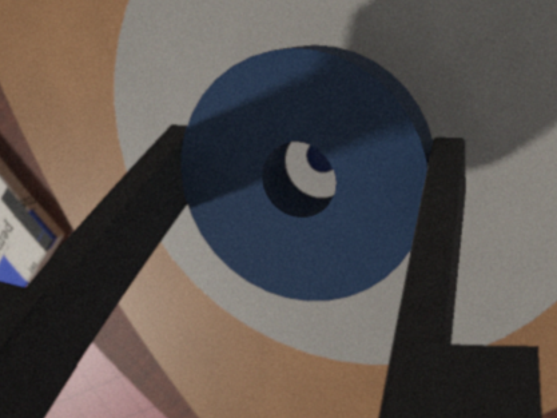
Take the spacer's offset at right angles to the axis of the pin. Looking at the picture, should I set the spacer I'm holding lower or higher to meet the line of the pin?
higher
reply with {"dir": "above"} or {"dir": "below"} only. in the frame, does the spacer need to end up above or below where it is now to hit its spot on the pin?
{"dir": "above"}
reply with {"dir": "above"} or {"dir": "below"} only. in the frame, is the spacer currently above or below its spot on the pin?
{"dir": "below"}
